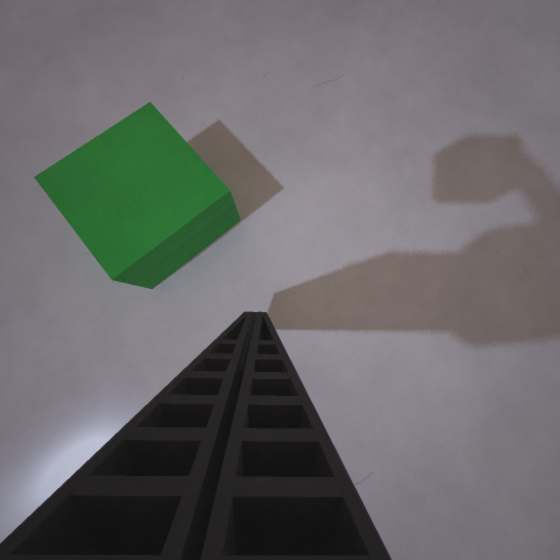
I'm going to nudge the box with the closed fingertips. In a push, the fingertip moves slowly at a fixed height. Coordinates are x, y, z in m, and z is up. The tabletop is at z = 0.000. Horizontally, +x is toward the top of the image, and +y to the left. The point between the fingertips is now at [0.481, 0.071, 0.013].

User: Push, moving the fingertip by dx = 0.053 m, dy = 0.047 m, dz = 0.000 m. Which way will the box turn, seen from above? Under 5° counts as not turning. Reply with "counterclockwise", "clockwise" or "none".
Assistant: none

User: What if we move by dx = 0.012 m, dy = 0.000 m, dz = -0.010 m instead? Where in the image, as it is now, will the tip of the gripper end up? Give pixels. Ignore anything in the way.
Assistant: [257, 304]

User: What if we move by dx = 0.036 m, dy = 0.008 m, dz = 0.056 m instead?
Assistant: [207, 199]
